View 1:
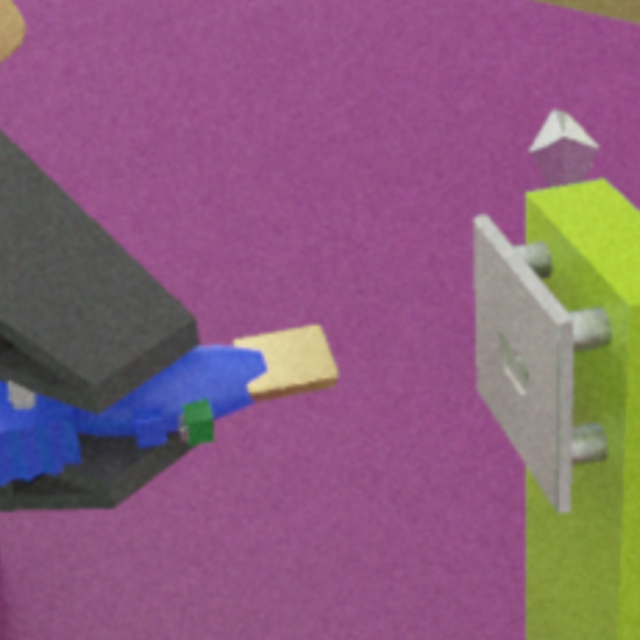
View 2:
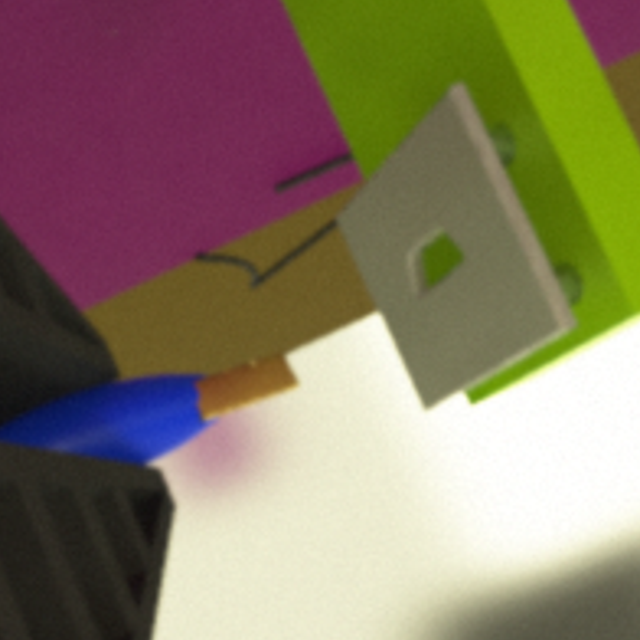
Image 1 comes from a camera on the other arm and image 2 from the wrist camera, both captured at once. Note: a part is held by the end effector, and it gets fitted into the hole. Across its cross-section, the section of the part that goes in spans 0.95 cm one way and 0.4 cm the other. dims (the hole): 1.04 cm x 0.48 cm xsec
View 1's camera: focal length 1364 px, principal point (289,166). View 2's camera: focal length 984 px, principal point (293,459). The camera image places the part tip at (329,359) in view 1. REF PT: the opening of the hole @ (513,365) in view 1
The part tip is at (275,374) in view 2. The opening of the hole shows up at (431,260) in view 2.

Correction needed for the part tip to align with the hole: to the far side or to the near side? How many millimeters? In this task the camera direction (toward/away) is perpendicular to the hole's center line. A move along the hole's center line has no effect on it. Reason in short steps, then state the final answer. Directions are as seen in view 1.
View 1: tip at (329,359), hole at (513,365)
View 2: tip at (275,374), hole at (431,260)
Let g be the gap along the axis, d the offset away from view 1's camera, and s the offset downward in view 1
s ≈ -5.4 mm
In view 1 it looks 22.7 mm out along the axis: 0.95 g + 0.31 d = 22.7
In view 2 it looks 6.5 mm across the axis (down is positive): -0.76 d - 0.65 s = 6.5
Solving: g = 25.2 mm, d = -3.9 mm
=> far side, 3.9 mm
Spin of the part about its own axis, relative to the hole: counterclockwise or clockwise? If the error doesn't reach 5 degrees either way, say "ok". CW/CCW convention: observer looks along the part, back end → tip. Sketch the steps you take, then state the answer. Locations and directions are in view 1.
Across its tip, its midline runs from (320,335) to (338,383)
Matched to the hole, that would run from (320,341) to (338,377)
So it's rolled about 13° clockwise
=> clockwise
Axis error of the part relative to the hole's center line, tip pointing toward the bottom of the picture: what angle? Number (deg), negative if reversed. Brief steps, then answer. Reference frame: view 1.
Tip at (329,359)
30 mm back along its center line: (96,404)
If it were straight, that would be at (96,404)
The difference has a component of 0.0 px toward the top of the picture
At about 8.12 px/mm, that's 0.0 / 8.12 = 0.0 mm
Its back end leans asin(0.0 / 30) = 0° that way
=> 0
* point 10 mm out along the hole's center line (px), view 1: (442,379)
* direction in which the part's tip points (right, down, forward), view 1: [0.97, -0.16, 0.18]
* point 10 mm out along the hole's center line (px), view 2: (364,281)
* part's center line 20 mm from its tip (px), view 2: (102,433)
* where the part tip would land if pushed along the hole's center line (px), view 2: (454,312)
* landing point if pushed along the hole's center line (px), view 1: (513,323)
